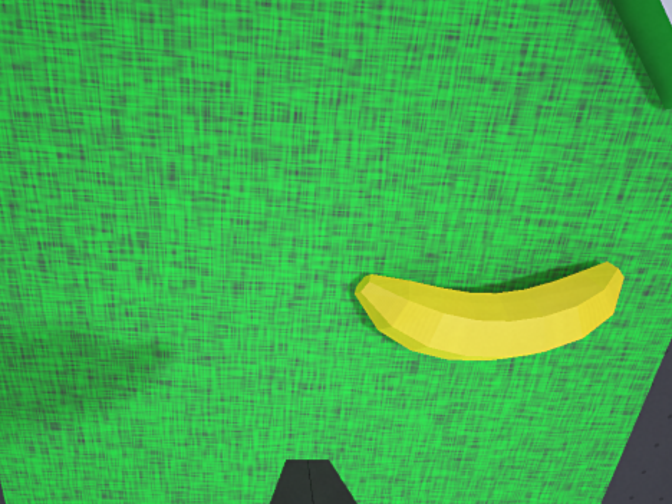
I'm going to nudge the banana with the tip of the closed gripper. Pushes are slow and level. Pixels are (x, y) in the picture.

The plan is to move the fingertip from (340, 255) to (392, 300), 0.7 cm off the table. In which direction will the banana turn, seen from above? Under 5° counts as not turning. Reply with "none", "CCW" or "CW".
CCW
